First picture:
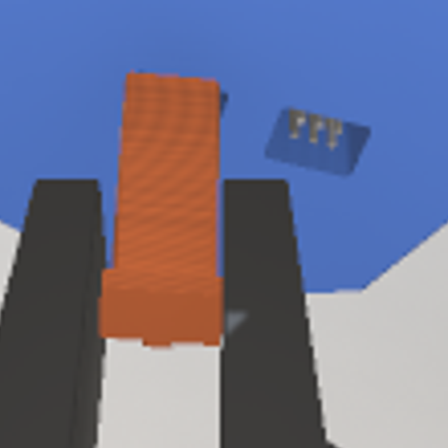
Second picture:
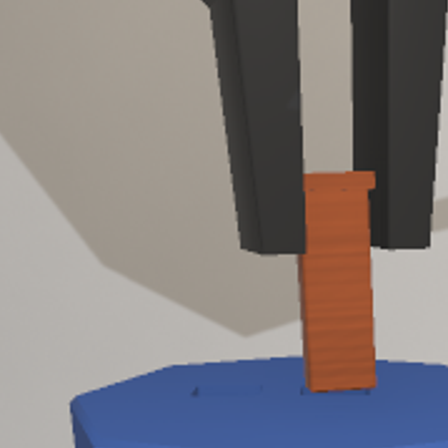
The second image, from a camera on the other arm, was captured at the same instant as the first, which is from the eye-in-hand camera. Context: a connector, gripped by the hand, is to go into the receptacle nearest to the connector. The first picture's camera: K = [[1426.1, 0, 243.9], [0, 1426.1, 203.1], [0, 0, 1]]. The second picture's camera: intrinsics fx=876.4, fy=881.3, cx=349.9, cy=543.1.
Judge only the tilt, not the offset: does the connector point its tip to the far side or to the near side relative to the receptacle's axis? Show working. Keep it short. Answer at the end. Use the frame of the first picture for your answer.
Tip at (170, 98)
20 mm back along its center line: (164, 255)
If it were straight, that would be at (158, 240)
The difference has a component of 16.2 px to the far side
At about 8.27 px/mm, that's 16.2 / 8.27 = 2.0 mm
Its tail end leans asin(2.0 / 20) = 6° that way, so its tip points to the near side
Answer: near side

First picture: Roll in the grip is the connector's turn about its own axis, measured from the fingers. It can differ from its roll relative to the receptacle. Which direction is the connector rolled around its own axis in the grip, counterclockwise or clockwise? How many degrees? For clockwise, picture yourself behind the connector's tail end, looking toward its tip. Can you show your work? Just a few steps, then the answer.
Across its tip, its midline runs from (123, 94) to (216, 102)
Square in the fingers, that would run from (123, 98) to (216, 98)
So it's rolled about 7° clockwise
Answer: clockwise, 7 degrees

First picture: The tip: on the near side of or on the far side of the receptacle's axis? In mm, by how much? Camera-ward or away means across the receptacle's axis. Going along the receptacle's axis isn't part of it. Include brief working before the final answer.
The first picture: tip at (170, 98), receptacle at (174, 108)
The second picture: tip at (340, 388), receptacle at (334, 390)
Let g be the gap along the axis, d the offset away from the first picture's camera, and s the offset to the right in the first picture
s ≈ -0.5 mm
In the first picture it looks -1.0 mm out along the axis: 0.62 g + 0.78 d = -1.0
In the second picture it looks 0.2 mm out along the axis: 0.98 g + 0.21 d - 0.04 s = 0.2
Solving: g = 0.6 mm, d = -1.7 mm
Answer: near side, 1.7 mm

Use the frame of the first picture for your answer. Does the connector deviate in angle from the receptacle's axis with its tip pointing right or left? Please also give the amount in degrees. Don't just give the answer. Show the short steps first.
Tip at (170, 98)
20 mm back along its center line: (164, 255)
If it were straight, that would be at (158, 240)
The difference has a component of 6.9 px right
At about 11.5 px/mm, that's 6.9 / 11.5 = 0.6 mm
Its tail end leans asin(0.6 / 20) = 2° that way, so its tip points left
Answer: left, 2 degrees
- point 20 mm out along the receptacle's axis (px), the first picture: (163, 249)
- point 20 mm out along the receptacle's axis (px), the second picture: (333, 236)
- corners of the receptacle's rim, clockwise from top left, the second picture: (301, 384), (367, 384), (369, 395), (299, 395)
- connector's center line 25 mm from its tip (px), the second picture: (329, 190)
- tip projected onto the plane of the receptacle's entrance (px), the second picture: (340, 392)
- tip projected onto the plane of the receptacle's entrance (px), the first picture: (170, 94)

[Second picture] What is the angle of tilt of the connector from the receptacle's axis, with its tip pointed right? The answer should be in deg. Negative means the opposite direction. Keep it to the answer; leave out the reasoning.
3

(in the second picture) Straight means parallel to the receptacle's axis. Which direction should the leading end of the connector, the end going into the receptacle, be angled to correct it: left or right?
left
